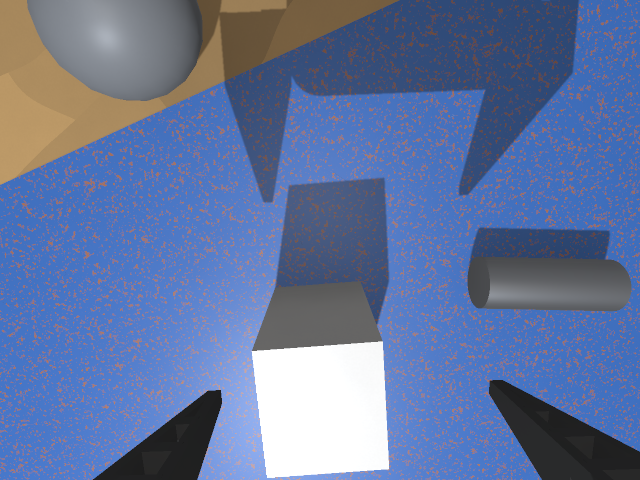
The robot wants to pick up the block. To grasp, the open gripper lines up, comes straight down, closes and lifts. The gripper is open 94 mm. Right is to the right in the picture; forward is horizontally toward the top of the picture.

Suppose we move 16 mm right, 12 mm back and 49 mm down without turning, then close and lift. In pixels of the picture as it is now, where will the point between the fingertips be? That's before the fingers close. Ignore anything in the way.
(378, 355)

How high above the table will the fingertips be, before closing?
35 mm

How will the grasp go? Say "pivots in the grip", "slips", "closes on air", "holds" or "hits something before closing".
hits something before closing
